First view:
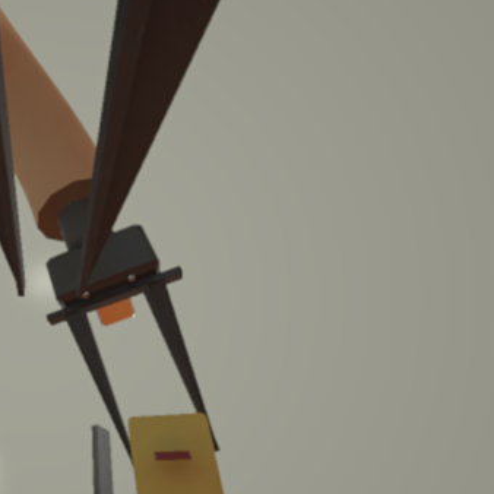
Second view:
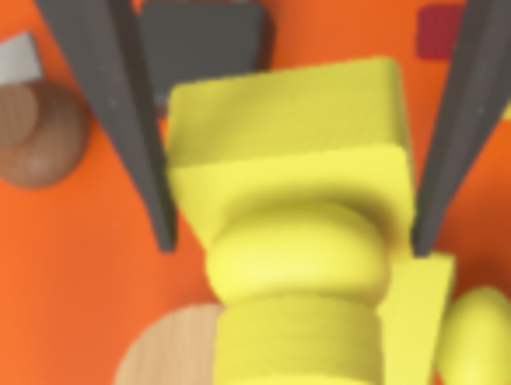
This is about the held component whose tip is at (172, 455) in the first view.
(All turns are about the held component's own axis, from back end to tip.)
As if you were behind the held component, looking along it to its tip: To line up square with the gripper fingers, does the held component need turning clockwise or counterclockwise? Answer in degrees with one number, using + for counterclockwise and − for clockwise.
-12

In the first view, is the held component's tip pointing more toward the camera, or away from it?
Toward
